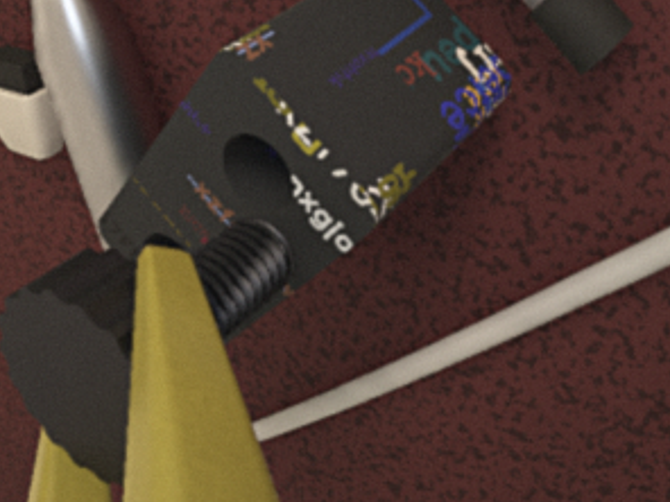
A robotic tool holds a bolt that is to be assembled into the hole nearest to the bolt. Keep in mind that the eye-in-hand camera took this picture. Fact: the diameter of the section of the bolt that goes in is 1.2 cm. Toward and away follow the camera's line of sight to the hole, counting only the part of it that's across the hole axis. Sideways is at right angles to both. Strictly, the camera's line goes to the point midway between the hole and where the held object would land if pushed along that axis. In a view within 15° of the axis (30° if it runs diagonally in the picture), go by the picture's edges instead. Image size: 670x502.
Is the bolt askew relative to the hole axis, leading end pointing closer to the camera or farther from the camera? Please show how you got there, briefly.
If it were straight, the bolt would be seen about 53° from end-on
It's seen about 48° from end-on
Its rear end leans 53 - 48 = 5° closer to the camera, so its leading end points farther from the camera
Final answer: farther
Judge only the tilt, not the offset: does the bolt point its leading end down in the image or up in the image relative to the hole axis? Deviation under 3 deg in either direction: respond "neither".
neither
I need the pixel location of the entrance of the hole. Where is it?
[257, 174]
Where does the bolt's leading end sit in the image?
[263, 251]
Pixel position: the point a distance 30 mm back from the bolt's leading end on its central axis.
[118, 364]
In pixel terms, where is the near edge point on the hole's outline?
[280, 154]
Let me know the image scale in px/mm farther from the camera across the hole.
4.5
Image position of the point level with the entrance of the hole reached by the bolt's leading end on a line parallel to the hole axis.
[283, 235]
